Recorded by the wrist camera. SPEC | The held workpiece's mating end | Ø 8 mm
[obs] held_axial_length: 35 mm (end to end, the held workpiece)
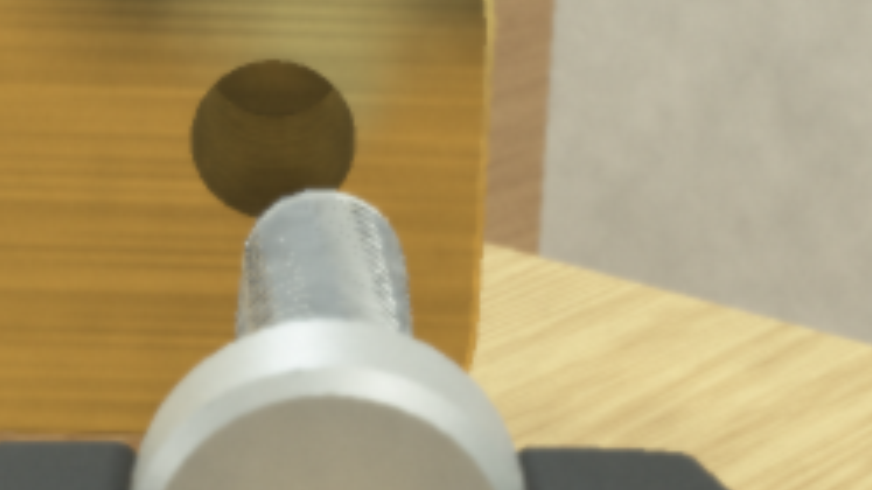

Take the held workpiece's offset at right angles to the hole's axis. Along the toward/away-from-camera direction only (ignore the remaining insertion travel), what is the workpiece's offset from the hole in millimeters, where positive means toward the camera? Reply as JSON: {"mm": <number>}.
{"mm": -1.5}
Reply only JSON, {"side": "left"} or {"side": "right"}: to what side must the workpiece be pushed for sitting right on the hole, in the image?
{"side": "left"}
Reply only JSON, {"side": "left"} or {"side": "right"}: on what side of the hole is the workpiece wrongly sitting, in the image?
{"side": "right"}
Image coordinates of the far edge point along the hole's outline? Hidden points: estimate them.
(274, 219)
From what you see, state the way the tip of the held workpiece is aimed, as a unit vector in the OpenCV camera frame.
[-0.01, -0.36, 0.93]
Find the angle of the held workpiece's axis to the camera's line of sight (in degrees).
18 degrees
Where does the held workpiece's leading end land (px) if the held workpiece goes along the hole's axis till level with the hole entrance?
(319, 167)
